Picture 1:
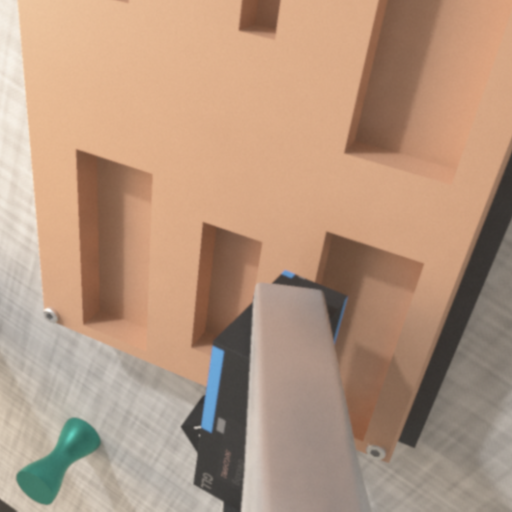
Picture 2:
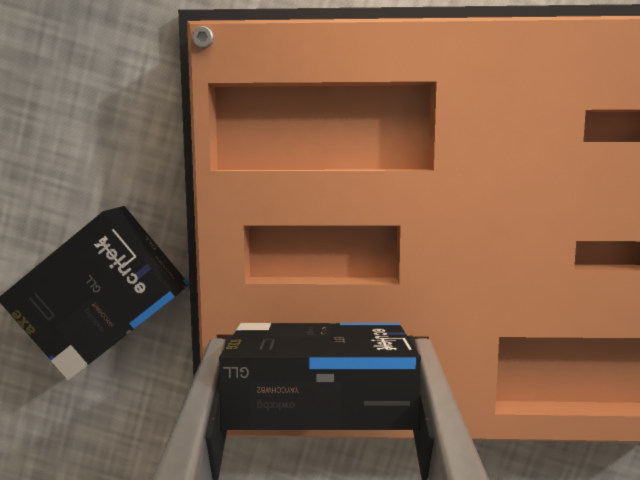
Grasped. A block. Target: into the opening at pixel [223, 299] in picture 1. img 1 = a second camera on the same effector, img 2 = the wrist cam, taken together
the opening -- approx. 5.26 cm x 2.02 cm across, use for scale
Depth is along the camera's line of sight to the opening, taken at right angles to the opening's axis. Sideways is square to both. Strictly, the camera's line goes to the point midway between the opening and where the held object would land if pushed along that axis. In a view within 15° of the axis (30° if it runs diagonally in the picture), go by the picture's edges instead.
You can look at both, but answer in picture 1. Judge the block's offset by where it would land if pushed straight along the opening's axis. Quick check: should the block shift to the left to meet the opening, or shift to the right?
It should shift to the left.
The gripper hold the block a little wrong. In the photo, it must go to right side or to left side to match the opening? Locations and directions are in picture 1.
Left side
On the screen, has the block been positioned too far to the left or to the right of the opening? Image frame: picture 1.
It has been positioned too far to the right.
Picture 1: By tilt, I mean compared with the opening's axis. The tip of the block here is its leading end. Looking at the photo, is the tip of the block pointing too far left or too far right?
It's pointing too far right.
